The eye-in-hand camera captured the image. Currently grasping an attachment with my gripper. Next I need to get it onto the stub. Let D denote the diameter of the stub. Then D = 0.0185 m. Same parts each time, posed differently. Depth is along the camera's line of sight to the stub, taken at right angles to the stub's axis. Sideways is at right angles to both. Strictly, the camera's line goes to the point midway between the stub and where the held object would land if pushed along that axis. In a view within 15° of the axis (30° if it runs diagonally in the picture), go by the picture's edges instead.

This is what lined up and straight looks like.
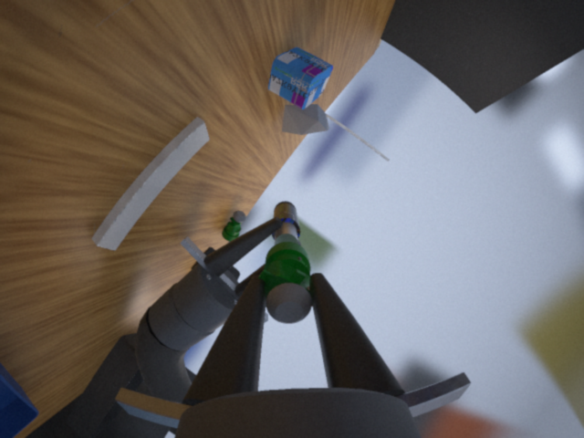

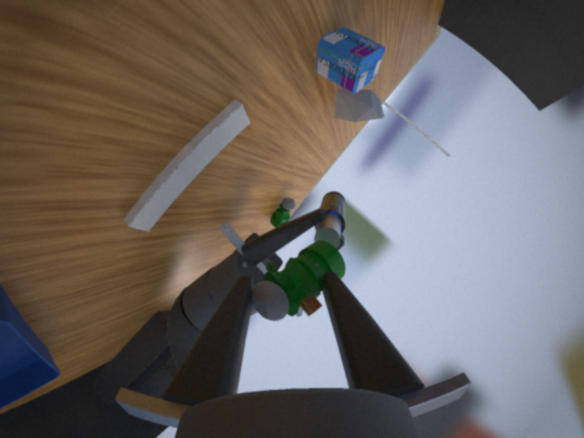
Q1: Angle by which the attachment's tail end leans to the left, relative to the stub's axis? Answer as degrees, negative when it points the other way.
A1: 33
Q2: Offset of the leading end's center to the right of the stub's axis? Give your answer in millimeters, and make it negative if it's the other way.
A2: 2
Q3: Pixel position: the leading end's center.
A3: (327, 261)
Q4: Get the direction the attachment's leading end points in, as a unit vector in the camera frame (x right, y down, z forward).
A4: [0.72, -0.35, 0.61]

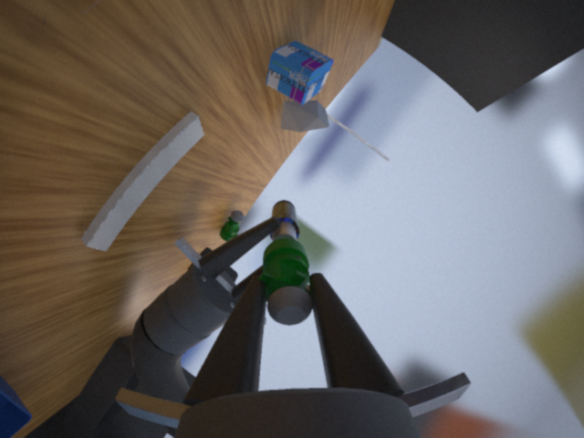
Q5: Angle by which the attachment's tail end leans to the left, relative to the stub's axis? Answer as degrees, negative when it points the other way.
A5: -2
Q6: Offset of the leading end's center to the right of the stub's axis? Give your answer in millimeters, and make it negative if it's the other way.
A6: 0
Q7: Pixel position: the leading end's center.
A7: (284, 257)
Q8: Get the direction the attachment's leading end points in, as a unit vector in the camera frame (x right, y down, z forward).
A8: [-0.08, -0.39, 0.92]

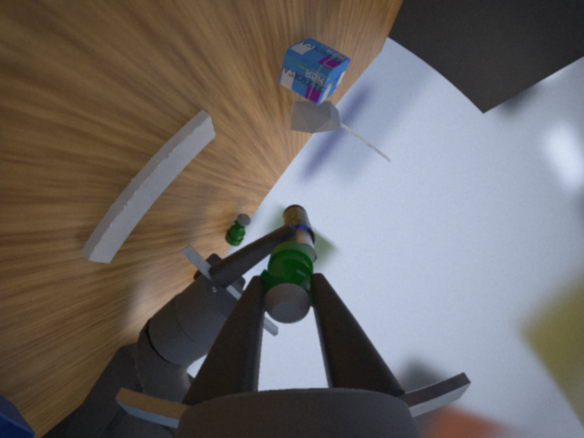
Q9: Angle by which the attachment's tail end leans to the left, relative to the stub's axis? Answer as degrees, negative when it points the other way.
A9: 4
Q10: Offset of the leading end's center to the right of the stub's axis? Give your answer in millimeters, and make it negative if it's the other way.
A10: -8
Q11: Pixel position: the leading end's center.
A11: (291, 261)
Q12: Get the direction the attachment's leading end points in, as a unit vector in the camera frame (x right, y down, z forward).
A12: [0.04, -0.29, 0.96]

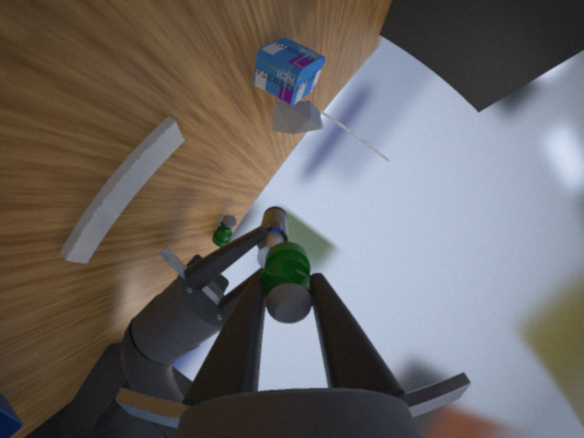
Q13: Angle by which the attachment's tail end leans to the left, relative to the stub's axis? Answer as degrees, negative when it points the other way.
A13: 0
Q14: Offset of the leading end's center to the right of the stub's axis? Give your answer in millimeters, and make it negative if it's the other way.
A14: 11
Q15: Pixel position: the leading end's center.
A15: (287, 261)
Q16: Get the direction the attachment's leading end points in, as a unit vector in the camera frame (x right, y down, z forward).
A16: [-0.04, -0.29, 0.96]

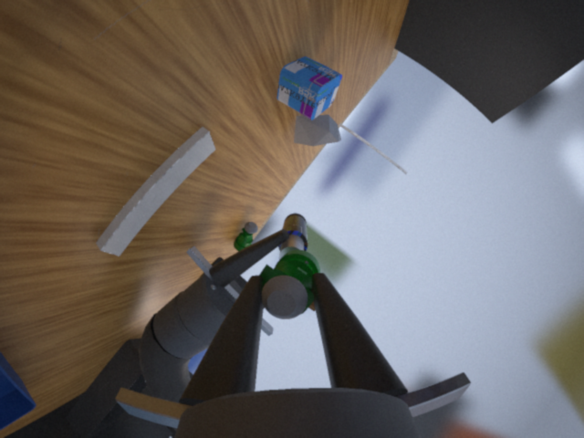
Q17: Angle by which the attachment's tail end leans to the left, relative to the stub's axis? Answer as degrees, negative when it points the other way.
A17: 8
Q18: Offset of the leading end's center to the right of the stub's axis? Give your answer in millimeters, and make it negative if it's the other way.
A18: 6
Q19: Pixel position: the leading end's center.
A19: (298, 270)
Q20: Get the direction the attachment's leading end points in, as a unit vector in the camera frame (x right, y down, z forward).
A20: [0.18, -0.08, 0.98]

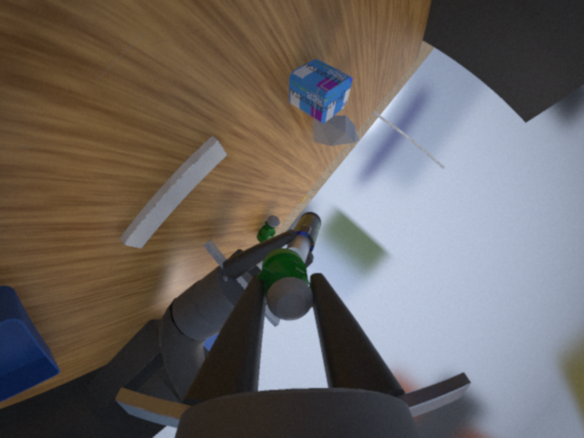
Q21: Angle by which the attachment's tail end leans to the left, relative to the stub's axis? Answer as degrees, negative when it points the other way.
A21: -13
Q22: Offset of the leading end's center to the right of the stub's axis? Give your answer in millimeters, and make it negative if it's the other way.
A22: -4
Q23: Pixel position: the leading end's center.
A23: (283, 268)
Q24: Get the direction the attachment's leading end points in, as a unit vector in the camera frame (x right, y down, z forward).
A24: [-0.11, -0.12, 0.99]

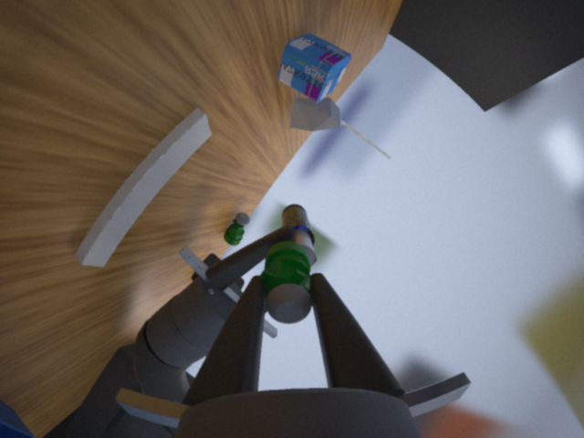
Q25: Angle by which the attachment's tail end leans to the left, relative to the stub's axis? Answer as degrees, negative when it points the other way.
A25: 0
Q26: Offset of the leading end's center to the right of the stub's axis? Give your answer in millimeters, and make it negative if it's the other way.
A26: -9
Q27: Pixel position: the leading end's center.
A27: (287, 260)
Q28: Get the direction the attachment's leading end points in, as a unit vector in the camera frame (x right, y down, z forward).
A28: [-0.04, -0.30, 0.95]
